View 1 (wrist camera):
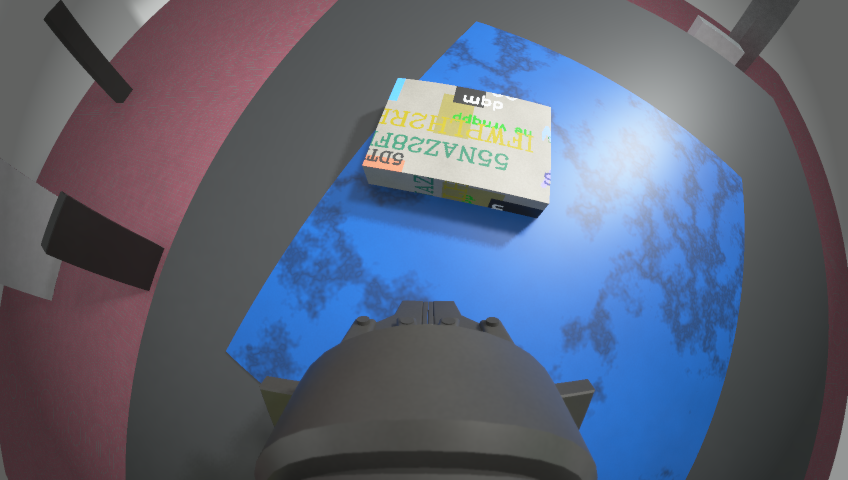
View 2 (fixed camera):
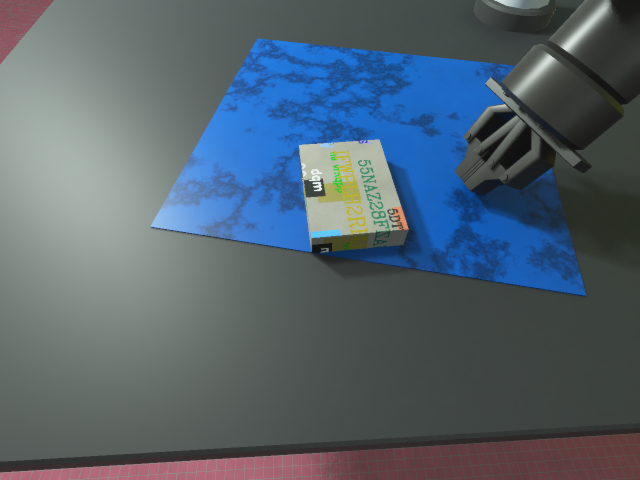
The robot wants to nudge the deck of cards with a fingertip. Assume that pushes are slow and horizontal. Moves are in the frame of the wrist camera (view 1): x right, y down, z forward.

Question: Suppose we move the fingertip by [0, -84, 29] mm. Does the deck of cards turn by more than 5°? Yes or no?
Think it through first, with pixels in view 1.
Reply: The push goes from [427, 322] to [426, 145].
In view 1, it goes mostly up.
The center of mass is at [464, 140].
The push's line passes left of the center of mass.
Pushing up, left of the center of mass, turns it clockwise.
Answer: Yes
